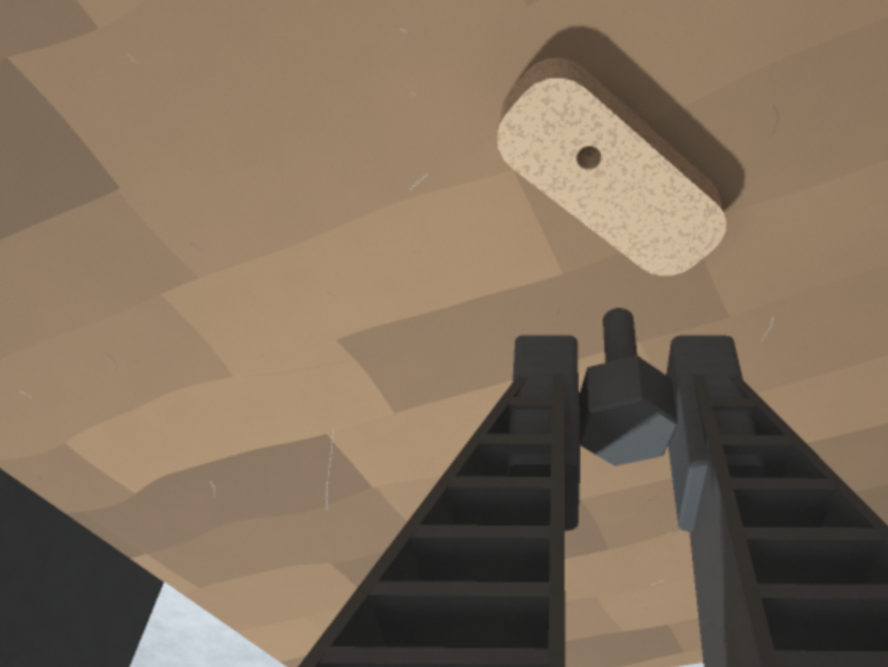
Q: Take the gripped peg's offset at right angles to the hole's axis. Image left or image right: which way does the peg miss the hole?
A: Image right

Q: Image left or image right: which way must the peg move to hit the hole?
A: Image left

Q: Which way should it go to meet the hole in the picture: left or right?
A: Left

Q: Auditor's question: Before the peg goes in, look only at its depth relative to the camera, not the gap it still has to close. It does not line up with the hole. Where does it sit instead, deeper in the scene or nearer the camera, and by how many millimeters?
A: Nearer the camera, 2.5 mm
